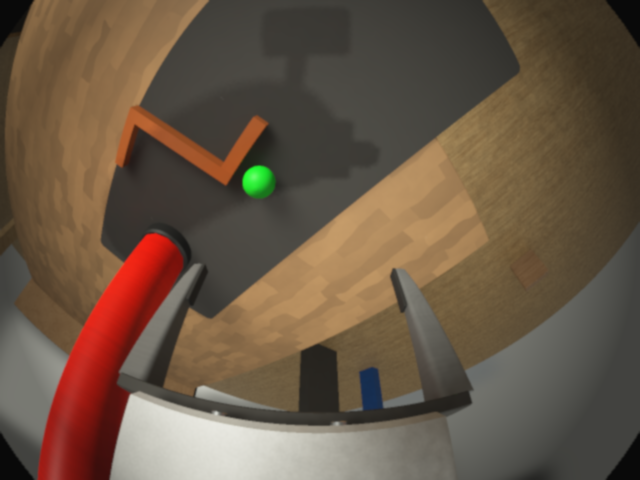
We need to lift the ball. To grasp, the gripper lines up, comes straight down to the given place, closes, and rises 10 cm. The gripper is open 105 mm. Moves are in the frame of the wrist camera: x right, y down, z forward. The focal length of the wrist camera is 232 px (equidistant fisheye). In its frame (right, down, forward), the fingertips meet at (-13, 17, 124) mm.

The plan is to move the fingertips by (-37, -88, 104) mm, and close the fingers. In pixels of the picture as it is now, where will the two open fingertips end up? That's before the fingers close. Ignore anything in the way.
(224, 172) and (322, 170)

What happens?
A finger catches its edge, and pushes it aside.
